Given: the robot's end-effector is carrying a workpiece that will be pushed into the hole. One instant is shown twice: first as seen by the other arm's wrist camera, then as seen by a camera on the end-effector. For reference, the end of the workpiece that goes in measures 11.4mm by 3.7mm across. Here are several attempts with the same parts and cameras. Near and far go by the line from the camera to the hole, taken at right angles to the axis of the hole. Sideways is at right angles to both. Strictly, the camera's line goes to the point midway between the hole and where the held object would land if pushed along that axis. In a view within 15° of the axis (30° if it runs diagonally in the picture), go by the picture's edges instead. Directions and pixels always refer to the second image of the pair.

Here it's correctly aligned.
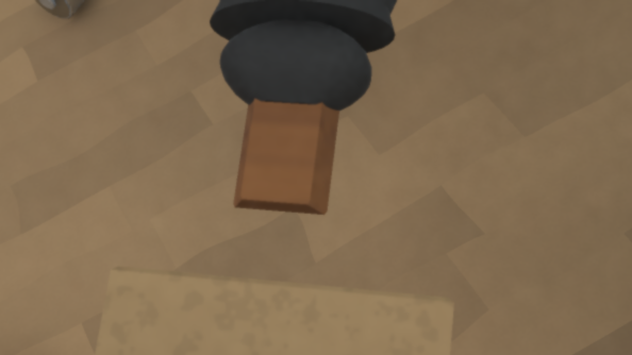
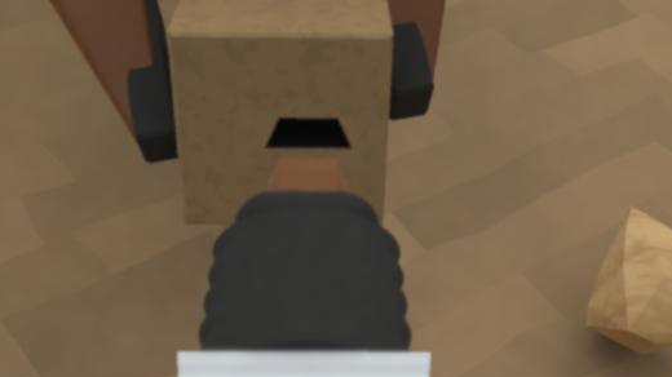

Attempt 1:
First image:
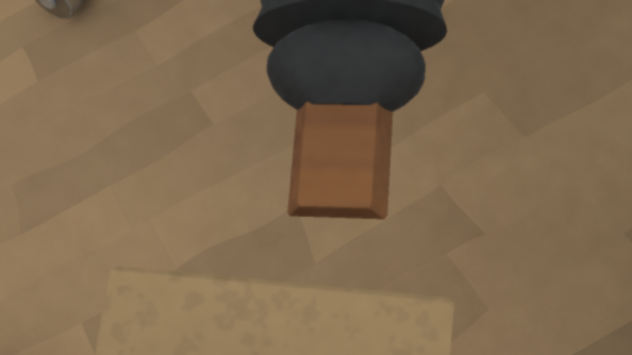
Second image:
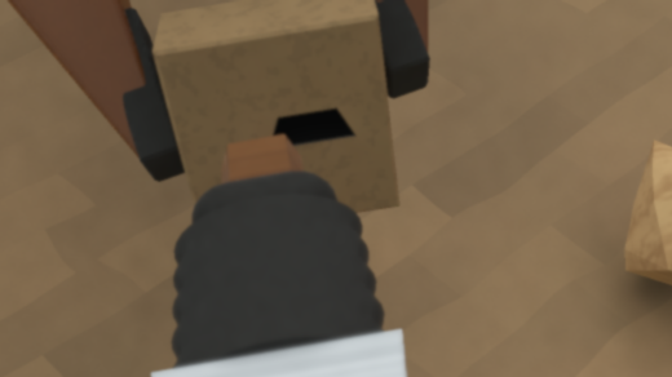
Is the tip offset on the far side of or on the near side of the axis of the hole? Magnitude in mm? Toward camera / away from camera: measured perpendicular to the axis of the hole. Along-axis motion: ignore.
near side, 2.2 mm

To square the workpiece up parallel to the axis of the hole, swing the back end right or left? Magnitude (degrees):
left, 3°

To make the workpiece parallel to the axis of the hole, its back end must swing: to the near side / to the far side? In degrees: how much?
near side, 2°

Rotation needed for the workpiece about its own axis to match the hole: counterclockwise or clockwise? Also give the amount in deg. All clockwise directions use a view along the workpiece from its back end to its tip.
counterclockwise, 1°

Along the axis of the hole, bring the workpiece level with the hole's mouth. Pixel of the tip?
(258, 116)

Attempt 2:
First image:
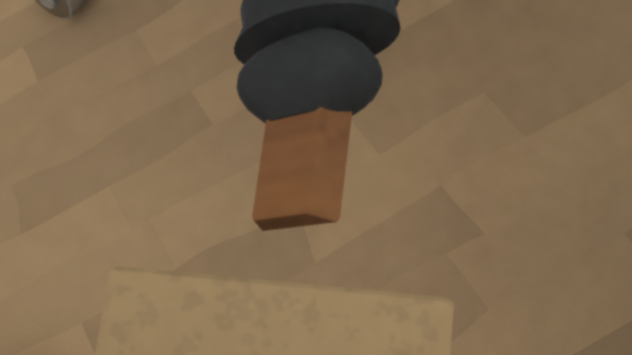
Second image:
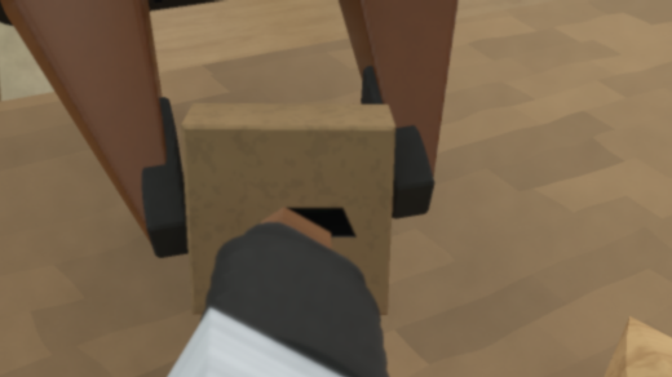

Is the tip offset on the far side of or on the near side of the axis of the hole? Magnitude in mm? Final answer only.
near side, 2.2 mm

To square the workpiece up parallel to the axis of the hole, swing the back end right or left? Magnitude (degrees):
0°

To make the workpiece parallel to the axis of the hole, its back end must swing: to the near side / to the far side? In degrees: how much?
near side, 2°

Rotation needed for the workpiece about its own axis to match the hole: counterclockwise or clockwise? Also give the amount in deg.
counterclockwise, 31°

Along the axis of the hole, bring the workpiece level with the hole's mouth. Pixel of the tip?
(301, 209)

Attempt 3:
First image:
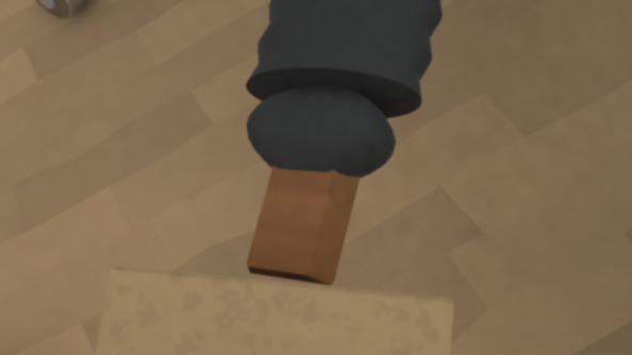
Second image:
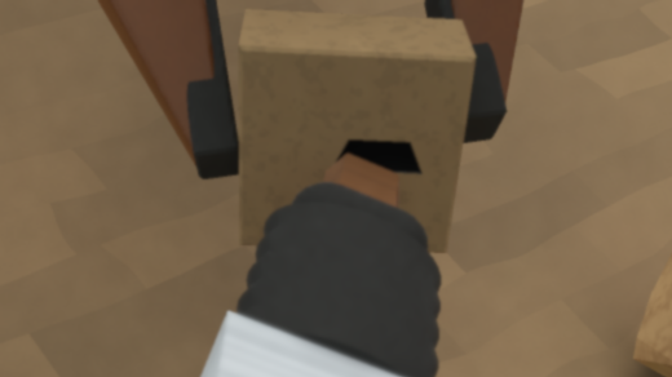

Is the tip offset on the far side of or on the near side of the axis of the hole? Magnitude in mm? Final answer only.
far side, 0.5 mm

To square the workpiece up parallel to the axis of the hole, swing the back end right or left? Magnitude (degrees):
right, 7°

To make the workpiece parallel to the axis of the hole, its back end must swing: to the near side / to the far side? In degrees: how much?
far side, 1°

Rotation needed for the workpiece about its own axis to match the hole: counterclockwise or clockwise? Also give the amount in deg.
counterclockwise, 18°

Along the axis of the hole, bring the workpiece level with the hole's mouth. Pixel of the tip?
(366, 160)

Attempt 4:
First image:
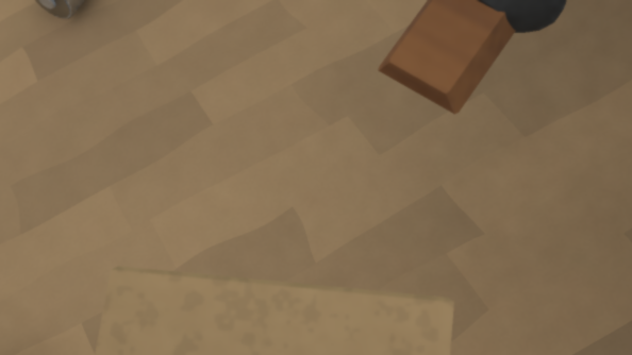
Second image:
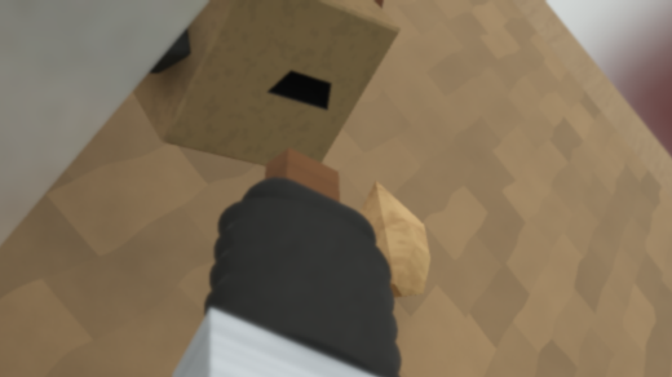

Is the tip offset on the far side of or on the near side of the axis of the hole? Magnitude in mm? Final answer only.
near side, 12.9 mm

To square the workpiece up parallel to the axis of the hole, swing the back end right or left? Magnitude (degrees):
right, 15°

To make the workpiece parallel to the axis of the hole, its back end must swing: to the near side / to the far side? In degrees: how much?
far side, 24°

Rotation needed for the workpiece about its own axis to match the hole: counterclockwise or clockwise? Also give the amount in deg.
clockwise, 1°

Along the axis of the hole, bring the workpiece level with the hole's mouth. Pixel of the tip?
(234, 66)
